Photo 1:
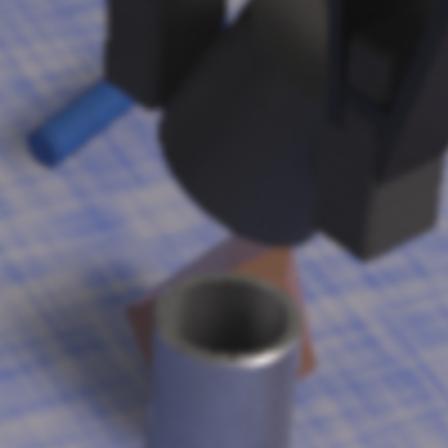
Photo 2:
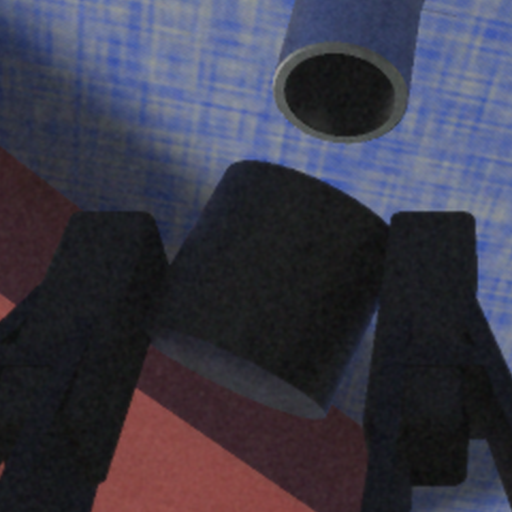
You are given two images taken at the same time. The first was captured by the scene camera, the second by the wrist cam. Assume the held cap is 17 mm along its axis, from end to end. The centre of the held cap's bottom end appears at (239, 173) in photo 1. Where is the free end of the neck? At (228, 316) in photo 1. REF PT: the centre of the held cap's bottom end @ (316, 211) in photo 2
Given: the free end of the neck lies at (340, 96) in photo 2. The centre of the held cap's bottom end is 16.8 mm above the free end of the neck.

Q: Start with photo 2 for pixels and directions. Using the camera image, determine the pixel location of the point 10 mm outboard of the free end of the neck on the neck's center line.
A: (326, 161)
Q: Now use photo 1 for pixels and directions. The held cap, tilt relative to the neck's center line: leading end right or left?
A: left
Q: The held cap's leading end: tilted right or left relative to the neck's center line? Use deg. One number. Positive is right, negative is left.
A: -29
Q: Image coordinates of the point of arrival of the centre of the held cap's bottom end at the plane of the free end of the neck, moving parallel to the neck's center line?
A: (228, 316)
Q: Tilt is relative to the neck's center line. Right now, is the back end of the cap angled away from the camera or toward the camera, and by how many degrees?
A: Toward the camera, 3 degrees
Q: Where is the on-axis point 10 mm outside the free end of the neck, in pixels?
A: (235, 232)
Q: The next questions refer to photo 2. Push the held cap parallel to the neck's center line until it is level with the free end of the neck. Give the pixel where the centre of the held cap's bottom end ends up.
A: (340, 95)
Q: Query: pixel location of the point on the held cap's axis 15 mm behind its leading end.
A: (239, 355)
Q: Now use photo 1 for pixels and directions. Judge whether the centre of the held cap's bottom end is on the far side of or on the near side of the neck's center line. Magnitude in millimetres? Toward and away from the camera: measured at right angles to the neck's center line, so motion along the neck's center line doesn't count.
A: 0 mm
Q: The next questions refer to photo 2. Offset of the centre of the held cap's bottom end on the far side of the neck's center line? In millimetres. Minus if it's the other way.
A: 0
